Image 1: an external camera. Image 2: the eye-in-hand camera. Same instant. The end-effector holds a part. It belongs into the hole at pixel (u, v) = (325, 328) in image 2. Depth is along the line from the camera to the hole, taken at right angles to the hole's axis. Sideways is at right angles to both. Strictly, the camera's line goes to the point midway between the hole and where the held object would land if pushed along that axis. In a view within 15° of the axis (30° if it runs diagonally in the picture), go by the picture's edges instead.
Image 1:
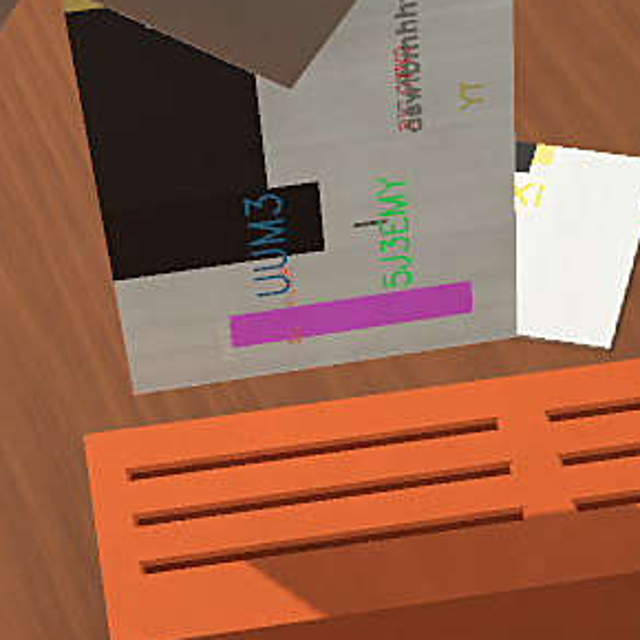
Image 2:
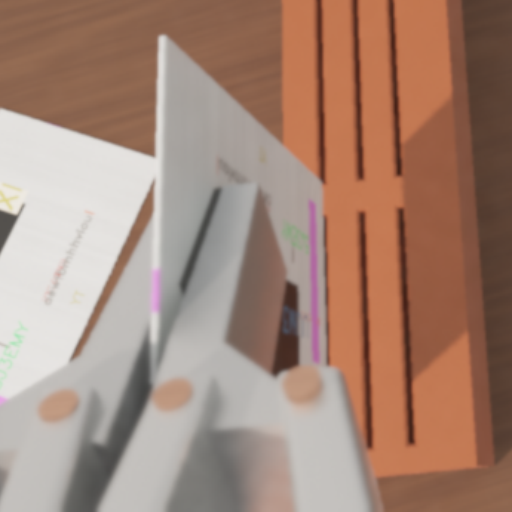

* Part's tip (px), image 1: x=327, y=364
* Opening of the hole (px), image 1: x=316, y=448
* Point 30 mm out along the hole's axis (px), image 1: x=304, y=292
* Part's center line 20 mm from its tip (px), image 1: x=316, y=252
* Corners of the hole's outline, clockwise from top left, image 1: x=135, y=469, x=491, y=420, x=493, y=427, x=136, y=477
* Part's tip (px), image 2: x=323, y=305
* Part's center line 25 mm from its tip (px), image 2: x=289, y=288
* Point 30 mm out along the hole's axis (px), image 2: x=288, y=310
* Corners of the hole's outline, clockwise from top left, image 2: x=319, y=217, x=326, y=217, x=331, y=448, x=324, y=448
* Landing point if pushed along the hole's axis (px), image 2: x=345, y=318
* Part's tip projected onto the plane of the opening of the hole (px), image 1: x=334, y=469

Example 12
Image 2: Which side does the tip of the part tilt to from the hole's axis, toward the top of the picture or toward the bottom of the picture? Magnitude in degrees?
Up, 1°

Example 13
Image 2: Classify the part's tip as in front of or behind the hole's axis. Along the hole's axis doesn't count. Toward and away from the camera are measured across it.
In front

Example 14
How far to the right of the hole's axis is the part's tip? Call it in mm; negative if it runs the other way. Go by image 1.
2
